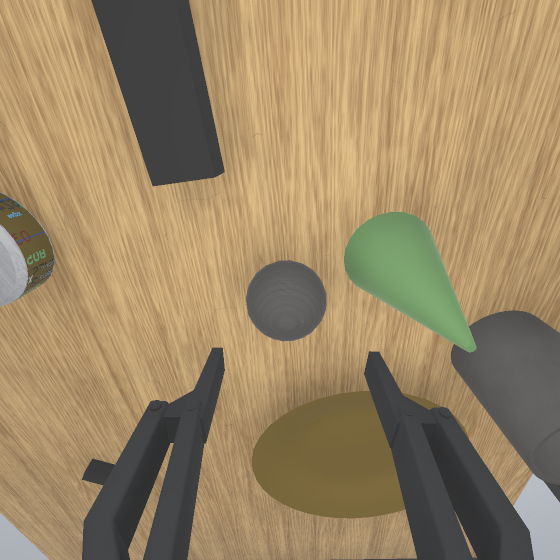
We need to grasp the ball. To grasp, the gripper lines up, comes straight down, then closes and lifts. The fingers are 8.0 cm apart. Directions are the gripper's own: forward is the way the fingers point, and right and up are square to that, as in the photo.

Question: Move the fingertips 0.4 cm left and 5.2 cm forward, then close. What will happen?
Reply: It's held firmly, and lifts cleanly.

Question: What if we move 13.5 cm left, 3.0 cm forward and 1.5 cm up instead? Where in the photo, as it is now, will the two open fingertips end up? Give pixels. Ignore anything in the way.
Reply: (17, 301) and (144, 305)

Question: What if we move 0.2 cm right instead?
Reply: (227, 359) and (369, 363)

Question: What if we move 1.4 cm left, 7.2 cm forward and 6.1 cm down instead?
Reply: (228, 353) and (318, 355)

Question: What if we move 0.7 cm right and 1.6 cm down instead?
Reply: (238, 380) and (373, 383)
